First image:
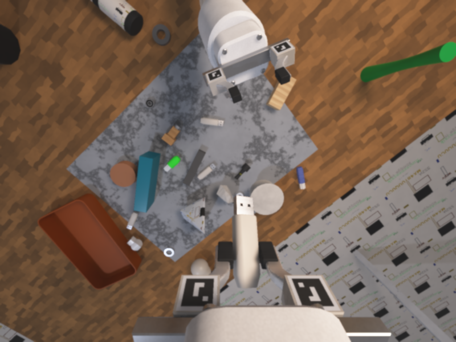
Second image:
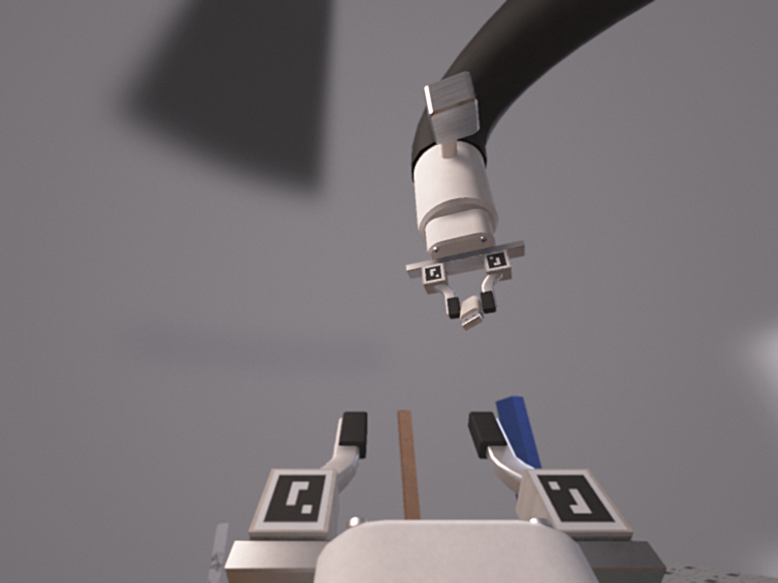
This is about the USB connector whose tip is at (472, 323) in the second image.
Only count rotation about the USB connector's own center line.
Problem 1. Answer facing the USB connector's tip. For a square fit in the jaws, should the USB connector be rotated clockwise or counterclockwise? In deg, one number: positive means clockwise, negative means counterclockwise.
+23
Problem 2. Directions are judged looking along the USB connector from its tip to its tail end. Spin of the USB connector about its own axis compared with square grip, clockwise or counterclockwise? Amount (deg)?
23 degrees counterclockwise
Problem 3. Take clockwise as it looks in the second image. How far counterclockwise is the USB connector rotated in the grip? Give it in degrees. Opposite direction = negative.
+23
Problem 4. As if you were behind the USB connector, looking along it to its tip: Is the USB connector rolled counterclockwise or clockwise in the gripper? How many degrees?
23 degrees clockwise
